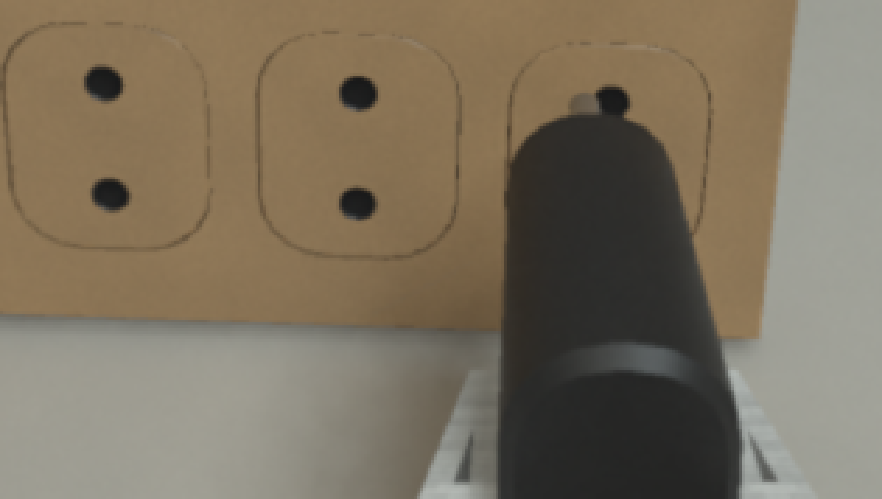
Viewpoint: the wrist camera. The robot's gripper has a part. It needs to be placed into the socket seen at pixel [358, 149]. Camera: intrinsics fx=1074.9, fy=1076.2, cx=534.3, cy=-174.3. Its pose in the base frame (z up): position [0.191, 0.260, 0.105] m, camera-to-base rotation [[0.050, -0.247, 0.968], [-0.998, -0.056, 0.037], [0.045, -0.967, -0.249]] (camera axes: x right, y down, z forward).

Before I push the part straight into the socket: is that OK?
No. Swing the part's rear end 4° further from the camera, pivoting on its tip. Twist it 2° clockwise, as seen from its rear end. Shift the part 33.8 mm to the left and 5.7 mm further from the camera. Then push it straight in.
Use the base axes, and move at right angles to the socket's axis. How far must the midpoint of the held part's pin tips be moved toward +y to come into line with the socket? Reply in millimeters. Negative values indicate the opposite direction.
34.0
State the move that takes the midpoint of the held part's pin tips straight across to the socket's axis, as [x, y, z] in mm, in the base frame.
[-1.9, 34.0, -3.7]
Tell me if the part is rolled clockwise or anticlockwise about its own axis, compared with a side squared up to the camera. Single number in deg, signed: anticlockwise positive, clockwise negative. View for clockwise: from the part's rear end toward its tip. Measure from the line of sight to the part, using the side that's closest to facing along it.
-6
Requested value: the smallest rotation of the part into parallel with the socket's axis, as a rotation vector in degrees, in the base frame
[0, -4, 0]
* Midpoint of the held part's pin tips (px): (583, 165)
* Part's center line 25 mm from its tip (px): (593, 266)
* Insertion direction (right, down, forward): [-0.01, -0.25, 0.97]
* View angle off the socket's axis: 32°
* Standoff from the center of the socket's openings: 8.2 mm
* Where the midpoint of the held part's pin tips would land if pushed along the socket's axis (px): (580, 136)
